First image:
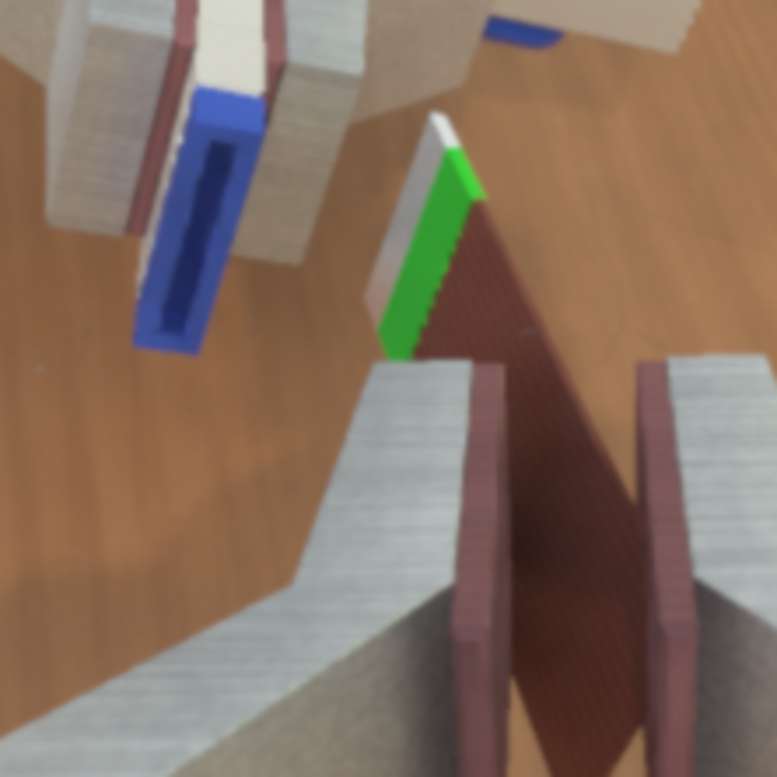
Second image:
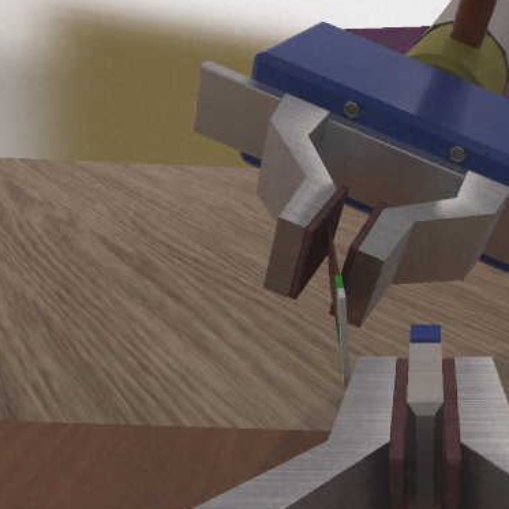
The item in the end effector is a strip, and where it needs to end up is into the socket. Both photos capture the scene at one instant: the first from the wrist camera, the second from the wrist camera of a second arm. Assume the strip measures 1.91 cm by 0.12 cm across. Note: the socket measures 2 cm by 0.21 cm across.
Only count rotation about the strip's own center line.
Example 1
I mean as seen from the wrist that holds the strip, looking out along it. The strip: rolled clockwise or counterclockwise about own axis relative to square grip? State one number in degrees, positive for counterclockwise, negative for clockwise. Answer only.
-21.7
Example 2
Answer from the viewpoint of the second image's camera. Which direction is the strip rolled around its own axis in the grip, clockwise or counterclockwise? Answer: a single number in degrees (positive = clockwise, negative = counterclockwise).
-21.7
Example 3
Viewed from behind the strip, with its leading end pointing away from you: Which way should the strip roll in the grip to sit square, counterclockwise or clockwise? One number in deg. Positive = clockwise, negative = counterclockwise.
-21.7
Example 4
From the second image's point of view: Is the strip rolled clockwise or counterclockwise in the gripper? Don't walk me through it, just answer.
Counterclockwise
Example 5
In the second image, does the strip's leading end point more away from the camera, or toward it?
Toward
